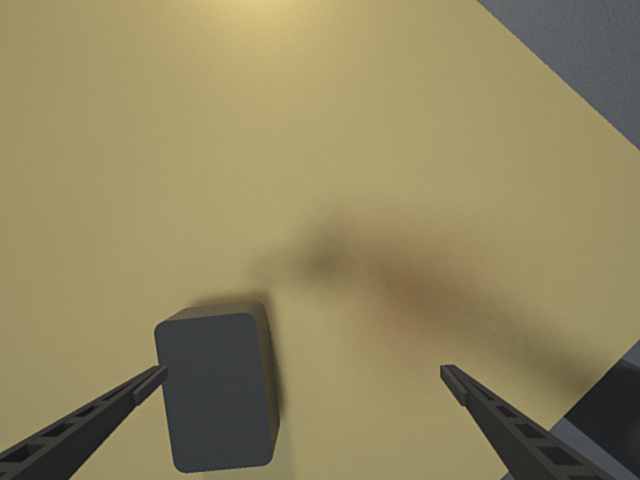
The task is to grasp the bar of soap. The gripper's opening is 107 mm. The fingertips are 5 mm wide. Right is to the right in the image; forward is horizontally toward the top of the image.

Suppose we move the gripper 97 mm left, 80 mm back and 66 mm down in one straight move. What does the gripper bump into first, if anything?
The bar of soap
